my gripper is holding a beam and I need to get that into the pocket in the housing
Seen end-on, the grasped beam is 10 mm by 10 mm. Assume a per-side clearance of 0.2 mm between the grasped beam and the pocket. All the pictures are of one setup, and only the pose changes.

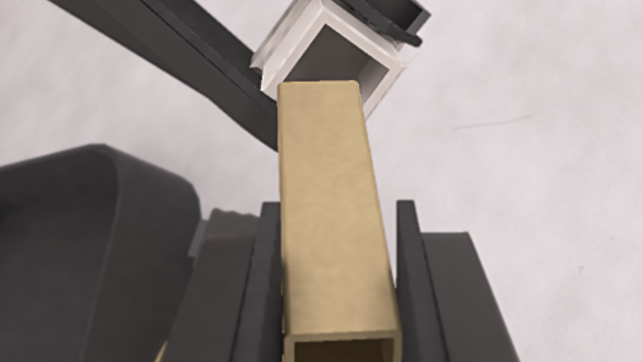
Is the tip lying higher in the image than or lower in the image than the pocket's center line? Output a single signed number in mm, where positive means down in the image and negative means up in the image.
3.4
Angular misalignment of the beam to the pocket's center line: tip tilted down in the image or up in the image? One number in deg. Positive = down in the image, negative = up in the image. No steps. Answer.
-16
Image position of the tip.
(318, 118)
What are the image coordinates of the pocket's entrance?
(334, 78)
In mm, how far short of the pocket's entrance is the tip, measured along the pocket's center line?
Unclear when looking along the axis: about 6 to 23 mm. A side view would help.

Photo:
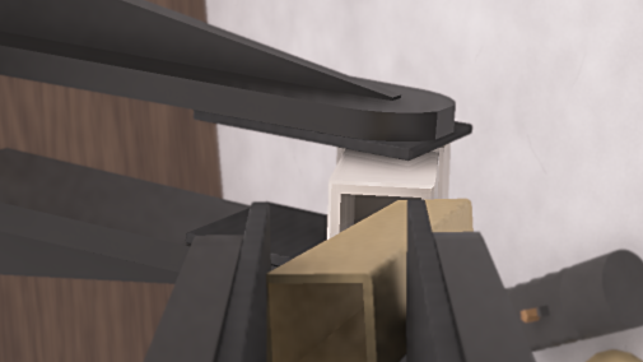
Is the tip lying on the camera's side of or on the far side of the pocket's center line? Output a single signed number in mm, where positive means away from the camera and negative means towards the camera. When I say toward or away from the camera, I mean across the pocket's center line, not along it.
-2.1
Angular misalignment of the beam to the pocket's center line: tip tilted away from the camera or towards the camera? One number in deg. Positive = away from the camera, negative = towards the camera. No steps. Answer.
4
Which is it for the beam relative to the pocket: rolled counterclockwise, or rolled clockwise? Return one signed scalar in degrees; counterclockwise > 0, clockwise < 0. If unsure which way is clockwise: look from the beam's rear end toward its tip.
6
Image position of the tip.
(434, 239)
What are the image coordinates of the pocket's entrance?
(379, 235)
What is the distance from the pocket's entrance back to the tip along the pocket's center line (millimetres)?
3.7 mm

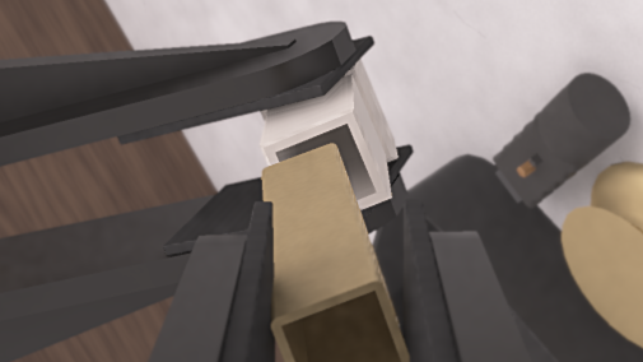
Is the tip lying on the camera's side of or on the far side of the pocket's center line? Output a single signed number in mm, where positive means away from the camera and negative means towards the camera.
-0.7
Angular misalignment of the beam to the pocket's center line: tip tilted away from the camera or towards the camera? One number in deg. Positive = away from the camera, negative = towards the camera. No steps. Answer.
2
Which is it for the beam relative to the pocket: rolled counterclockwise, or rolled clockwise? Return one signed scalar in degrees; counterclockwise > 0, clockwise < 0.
-3
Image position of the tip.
(311, 191)
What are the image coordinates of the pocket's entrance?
(326, 172)
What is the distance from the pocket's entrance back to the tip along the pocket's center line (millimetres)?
10.4 mm
